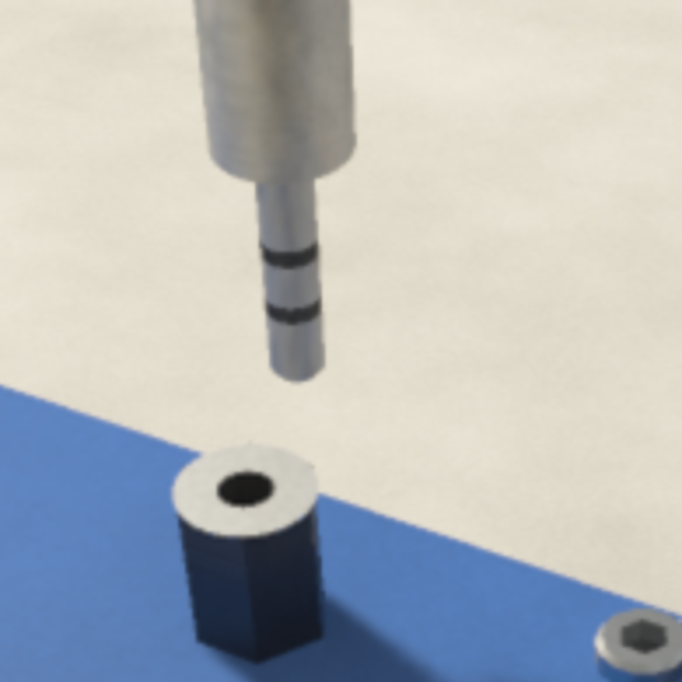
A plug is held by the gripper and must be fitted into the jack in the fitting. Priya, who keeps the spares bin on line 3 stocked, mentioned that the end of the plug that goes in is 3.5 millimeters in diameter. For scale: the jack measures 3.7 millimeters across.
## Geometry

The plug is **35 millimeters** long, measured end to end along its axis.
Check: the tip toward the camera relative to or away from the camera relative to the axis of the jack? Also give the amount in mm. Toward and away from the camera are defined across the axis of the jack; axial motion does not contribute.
6 mm away
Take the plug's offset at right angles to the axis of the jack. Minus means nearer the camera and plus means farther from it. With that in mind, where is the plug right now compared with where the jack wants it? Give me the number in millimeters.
+6 mm
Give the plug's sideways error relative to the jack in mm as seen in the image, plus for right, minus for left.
+4 mm
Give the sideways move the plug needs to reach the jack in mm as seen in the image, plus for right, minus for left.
-4 mm
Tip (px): (298, 371)
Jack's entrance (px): (245, 490)
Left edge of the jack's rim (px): (216, 492)
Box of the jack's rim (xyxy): [216, 471, 275, 508]
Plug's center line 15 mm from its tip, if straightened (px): (276, 127)
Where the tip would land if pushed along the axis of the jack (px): (303, 430)
